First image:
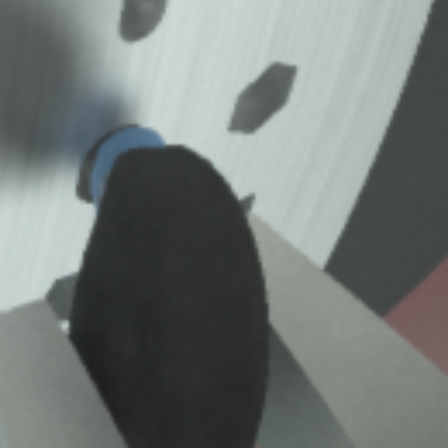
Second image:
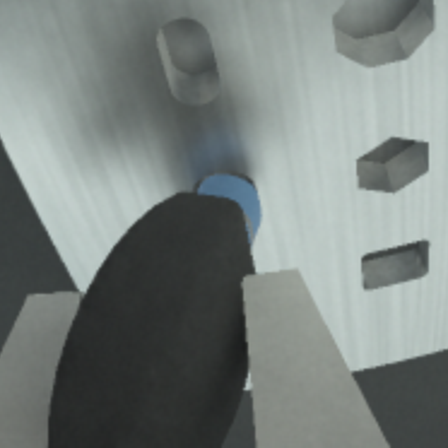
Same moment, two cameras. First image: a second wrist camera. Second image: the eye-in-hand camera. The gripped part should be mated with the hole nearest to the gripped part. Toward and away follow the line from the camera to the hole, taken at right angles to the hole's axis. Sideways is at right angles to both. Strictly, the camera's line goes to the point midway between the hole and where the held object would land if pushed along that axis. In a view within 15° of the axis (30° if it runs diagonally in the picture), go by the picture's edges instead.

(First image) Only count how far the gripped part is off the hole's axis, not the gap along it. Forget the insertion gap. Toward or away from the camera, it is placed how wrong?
Too much toward the camera
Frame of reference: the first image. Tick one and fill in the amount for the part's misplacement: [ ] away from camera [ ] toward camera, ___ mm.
Toward camera, 1 mm
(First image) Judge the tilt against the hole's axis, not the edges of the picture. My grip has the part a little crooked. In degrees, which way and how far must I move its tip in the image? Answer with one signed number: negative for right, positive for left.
18°
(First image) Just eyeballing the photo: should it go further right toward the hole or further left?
It should go further left.
